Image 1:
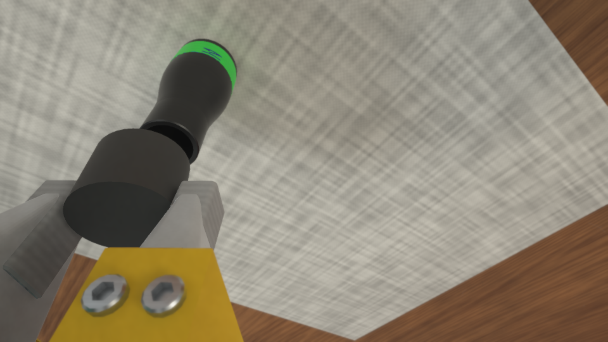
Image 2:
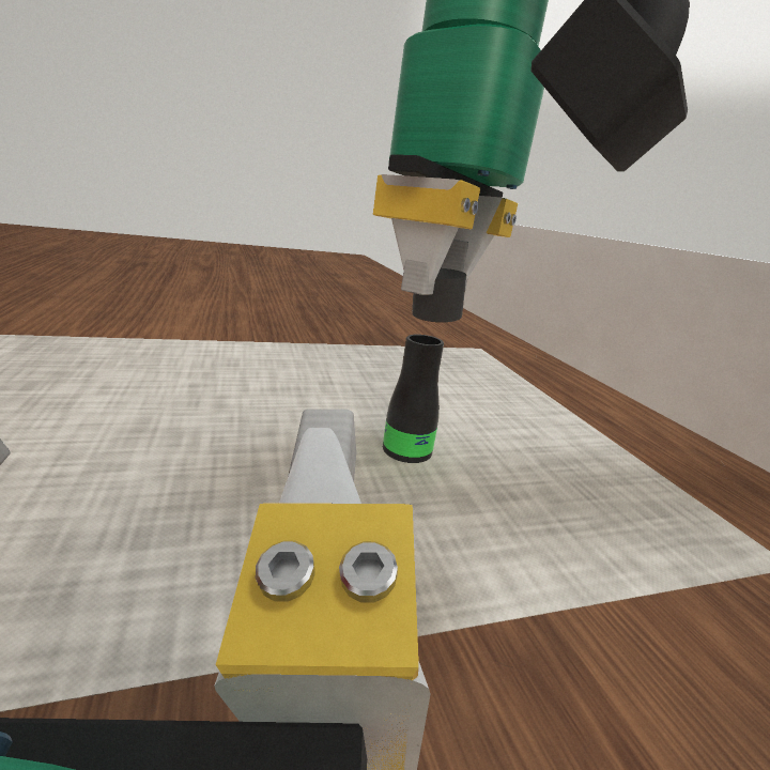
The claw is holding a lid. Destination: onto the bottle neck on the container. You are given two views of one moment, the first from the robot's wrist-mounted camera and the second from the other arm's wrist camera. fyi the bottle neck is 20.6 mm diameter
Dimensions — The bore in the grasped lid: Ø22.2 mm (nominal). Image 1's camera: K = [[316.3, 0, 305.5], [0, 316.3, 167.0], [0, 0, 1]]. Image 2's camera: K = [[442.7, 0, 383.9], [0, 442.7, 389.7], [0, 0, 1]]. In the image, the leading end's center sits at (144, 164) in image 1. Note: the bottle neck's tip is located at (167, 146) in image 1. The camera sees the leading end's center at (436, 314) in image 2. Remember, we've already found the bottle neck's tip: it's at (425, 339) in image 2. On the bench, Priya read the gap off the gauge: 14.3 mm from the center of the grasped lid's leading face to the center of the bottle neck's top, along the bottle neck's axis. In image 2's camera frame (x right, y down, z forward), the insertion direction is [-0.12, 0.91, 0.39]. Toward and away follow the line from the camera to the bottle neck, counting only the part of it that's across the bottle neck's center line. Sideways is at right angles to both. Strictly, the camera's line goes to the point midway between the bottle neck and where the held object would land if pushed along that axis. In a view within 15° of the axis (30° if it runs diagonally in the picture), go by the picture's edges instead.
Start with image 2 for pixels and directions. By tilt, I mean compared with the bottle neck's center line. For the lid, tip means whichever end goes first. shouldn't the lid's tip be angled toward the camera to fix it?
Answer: yes
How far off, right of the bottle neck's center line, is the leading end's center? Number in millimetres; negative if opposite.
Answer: 4.0
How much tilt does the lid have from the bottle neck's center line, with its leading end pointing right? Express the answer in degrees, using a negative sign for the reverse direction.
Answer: 5
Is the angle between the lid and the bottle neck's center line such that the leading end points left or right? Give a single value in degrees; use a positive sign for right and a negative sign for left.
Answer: 5
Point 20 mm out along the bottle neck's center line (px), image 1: (147, 185)
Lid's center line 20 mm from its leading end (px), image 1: (126, 214)
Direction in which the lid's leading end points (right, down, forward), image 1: [-0.15, -0.65, 0.74]
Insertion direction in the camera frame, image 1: [-0.04, -0.63, 0.77]
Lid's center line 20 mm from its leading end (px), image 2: (440, 276)
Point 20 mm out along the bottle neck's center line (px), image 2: (431, 302)
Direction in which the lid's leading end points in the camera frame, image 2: [-0.03, 0.89, 0.45]
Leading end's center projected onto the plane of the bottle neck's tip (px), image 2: (432, 340)
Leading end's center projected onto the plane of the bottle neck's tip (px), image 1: (159, 137)
